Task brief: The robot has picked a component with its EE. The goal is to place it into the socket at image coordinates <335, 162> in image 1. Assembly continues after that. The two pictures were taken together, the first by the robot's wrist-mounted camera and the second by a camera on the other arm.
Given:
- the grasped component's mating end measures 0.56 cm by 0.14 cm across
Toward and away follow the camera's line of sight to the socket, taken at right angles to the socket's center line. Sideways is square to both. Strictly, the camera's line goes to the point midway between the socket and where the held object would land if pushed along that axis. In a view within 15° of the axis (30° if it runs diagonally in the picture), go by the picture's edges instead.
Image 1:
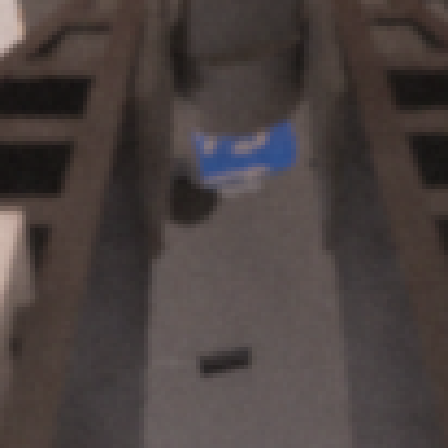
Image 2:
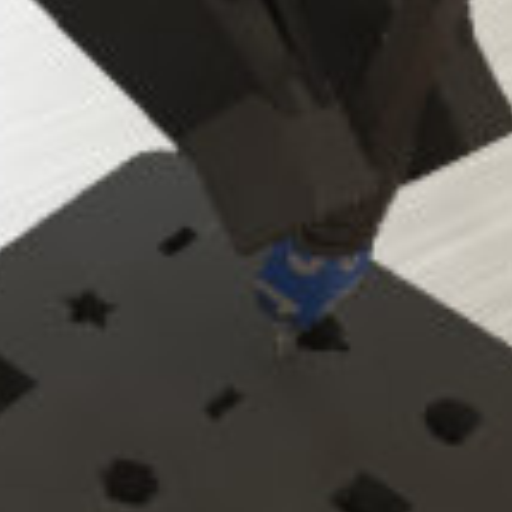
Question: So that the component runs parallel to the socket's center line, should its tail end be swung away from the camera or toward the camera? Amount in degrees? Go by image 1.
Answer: Toward, 3°
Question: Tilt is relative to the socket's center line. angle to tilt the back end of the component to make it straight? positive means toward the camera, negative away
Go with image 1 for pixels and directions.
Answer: +3°
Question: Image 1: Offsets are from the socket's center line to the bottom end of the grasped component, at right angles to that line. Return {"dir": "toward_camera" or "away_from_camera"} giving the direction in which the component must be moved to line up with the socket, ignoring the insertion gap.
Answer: {"dir": "away_from_camera"}
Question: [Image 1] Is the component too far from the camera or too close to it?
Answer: Too close to the camera, by 4.6 mm.
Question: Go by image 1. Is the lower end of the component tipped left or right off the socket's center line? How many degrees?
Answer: Right, 1°
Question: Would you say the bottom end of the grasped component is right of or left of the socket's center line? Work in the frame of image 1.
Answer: Left
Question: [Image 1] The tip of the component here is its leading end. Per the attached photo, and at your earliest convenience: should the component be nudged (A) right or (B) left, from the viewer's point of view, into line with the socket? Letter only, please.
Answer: A
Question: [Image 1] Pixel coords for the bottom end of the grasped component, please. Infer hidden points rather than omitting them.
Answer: [242, 187]
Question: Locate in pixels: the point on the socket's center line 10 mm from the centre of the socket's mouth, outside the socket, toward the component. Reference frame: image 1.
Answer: [342, 128]
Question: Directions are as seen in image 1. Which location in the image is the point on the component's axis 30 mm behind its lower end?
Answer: [239, 56]
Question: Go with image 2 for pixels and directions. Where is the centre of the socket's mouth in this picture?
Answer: [224, 401]
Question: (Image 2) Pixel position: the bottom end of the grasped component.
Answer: [277, 350]
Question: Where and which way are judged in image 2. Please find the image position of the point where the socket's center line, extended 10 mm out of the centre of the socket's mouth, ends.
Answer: [243, 344]
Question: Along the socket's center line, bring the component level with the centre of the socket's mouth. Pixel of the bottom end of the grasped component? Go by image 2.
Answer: [277, 351]
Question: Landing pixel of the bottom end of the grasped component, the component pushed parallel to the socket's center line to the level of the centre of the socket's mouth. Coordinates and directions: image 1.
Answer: [242, 188]
